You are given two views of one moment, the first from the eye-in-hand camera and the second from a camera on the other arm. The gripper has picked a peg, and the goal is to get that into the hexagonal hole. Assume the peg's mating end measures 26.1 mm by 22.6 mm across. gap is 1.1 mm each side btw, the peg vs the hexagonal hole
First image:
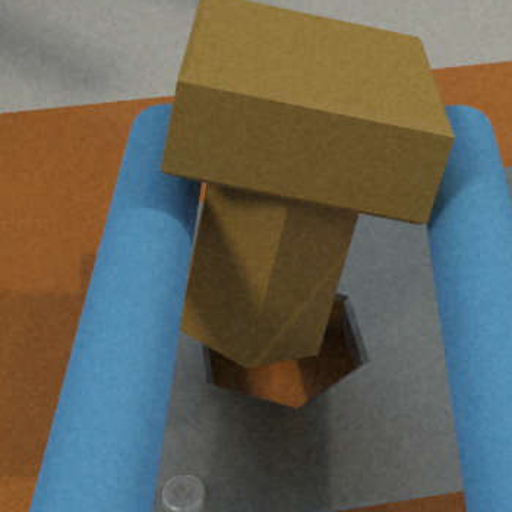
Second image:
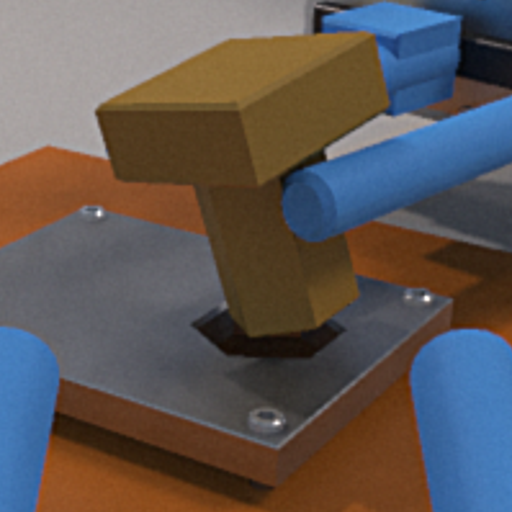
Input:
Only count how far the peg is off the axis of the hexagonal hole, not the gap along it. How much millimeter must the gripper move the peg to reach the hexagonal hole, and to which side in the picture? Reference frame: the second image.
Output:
4.9 mm to the left
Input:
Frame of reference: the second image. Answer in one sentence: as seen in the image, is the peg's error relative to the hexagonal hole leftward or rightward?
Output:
Its error is rightward.
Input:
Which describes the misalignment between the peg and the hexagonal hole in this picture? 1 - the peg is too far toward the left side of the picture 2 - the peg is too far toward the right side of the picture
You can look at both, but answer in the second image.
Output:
2
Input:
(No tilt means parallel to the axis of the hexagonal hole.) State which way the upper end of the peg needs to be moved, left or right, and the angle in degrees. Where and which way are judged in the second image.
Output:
Right, 16.3 degrees
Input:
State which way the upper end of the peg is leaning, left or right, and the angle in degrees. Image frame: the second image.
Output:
Left, 16.3 degrees
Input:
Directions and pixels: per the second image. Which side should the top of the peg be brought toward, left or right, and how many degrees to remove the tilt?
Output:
Right, 16.3°
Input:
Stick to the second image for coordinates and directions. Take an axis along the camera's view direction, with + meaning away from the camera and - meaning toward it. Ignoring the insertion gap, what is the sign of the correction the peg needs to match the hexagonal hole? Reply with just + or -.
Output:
+
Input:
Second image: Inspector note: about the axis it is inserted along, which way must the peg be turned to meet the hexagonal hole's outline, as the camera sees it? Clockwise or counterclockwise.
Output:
counterclockwise
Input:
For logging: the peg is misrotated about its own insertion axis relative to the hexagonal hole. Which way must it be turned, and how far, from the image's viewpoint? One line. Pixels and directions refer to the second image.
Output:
counterclockwise 11.3 degrees
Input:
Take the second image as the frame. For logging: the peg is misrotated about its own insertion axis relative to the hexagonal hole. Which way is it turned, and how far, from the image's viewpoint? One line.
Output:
clockwise 11.3 degrees
